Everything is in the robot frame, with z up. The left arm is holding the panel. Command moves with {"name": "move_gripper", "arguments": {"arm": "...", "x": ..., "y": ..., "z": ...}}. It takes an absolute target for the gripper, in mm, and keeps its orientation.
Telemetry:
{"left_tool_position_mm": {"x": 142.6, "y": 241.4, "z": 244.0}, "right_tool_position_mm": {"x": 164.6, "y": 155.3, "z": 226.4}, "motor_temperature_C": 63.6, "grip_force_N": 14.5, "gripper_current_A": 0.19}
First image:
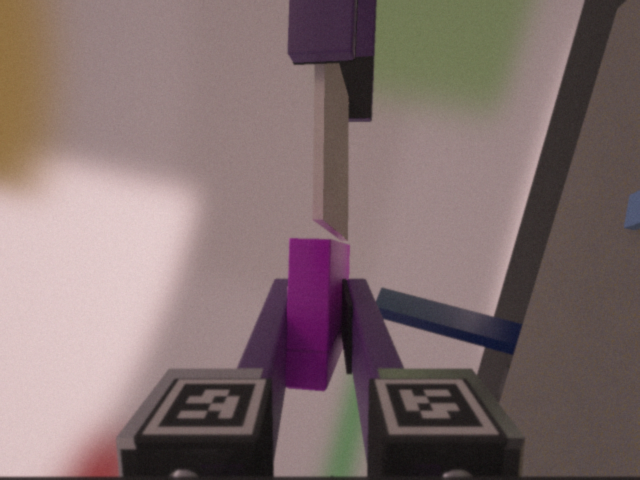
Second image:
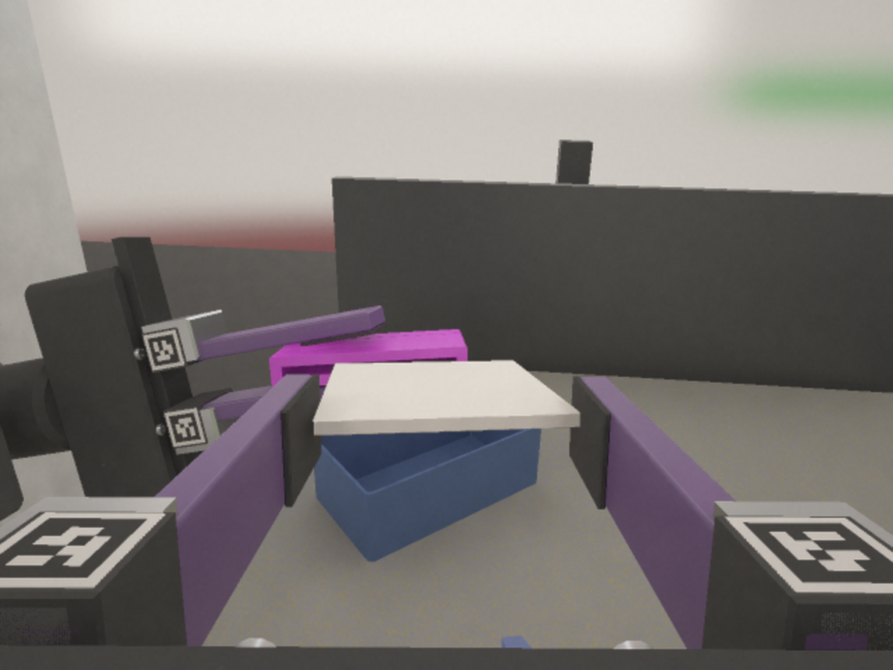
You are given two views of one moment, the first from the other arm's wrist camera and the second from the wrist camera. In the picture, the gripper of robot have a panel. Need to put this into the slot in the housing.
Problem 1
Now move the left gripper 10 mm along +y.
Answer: {"name": "move_gripper", "arguments": {"arm": "left", "x": 142.6, "y": 251.4, "z": 244.0}}
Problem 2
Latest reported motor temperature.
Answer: 63.6 C
